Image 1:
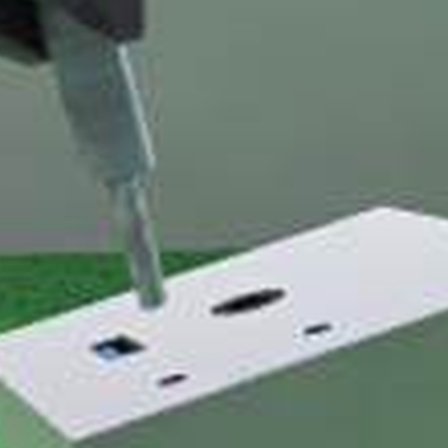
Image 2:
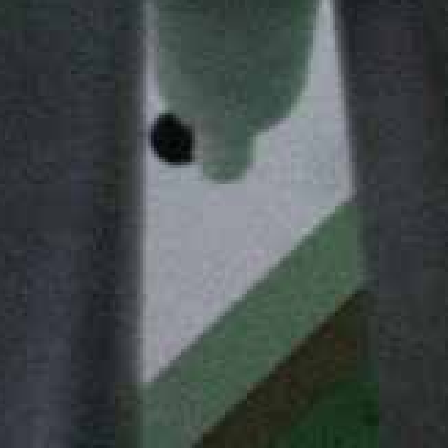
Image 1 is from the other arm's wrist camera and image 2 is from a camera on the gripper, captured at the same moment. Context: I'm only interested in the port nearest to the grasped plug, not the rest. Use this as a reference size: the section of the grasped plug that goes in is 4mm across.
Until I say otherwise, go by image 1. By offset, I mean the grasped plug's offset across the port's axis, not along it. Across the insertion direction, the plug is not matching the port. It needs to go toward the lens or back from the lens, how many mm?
Back from the lens, 6 mm.

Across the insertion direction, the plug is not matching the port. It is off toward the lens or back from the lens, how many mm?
Toward the lens, 6 mm.

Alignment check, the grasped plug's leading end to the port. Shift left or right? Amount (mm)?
0 mm
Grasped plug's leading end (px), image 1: (155, 308)
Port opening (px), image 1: (172, 380)
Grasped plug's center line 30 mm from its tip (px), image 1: (94, 79)
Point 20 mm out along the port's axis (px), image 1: (135, 241)
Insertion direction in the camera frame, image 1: [0.25, 0.88, 0.40]
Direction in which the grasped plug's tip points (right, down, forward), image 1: [0.25, 0.88, 0.40]
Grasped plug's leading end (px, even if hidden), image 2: (223, 158)
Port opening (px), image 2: (178, 137)
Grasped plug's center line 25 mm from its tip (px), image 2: (232, 15)
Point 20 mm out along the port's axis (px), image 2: (178, 36)
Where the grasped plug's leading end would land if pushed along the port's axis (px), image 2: (220, 210)
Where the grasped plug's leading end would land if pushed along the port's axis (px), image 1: (177, 391)

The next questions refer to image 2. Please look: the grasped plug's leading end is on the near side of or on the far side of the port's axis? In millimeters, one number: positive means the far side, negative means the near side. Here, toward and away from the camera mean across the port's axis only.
-5

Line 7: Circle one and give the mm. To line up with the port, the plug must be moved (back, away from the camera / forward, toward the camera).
Back, away from the camera, 5 mm

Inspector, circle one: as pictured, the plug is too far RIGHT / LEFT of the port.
Right
